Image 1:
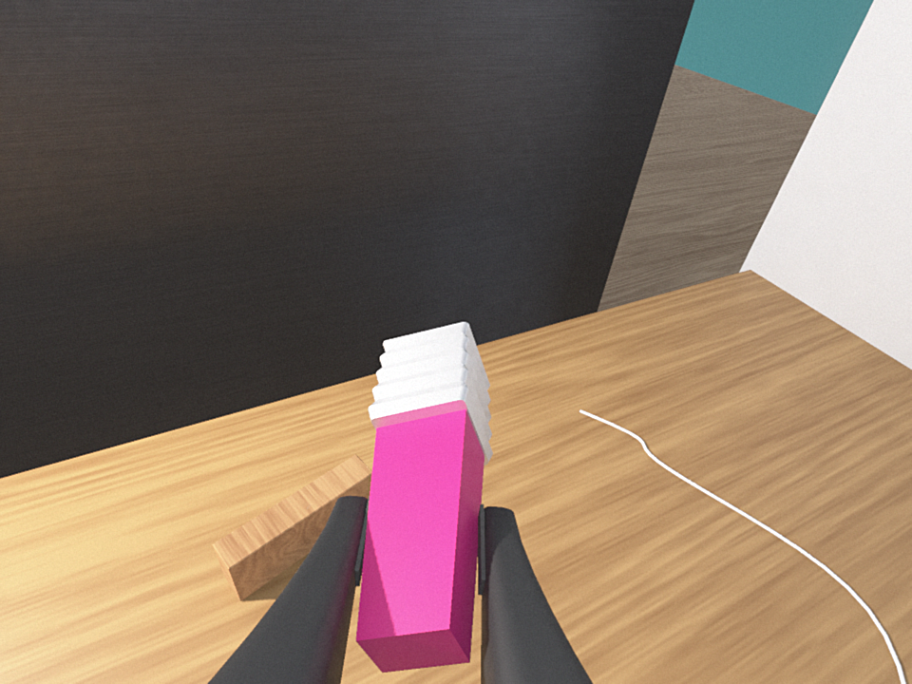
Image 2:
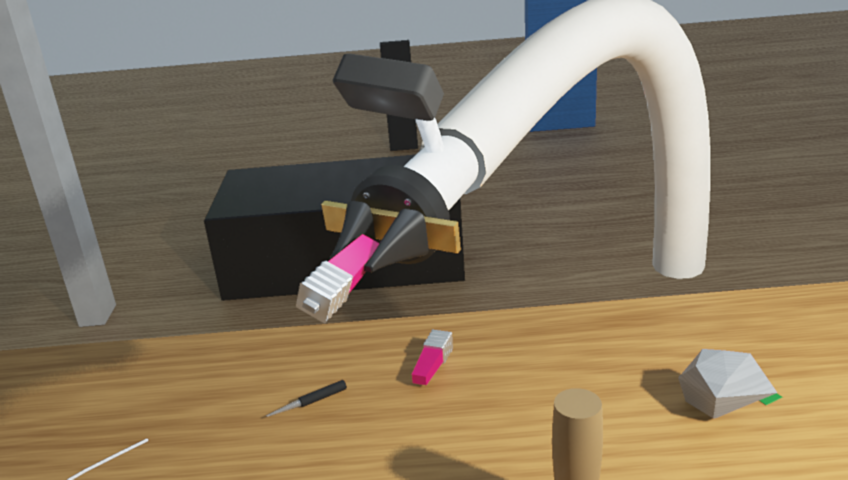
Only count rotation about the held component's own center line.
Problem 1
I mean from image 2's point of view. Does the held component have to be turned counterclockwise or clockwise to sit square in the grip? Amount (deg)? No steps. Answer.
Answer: Counterclockwise, 22 deg
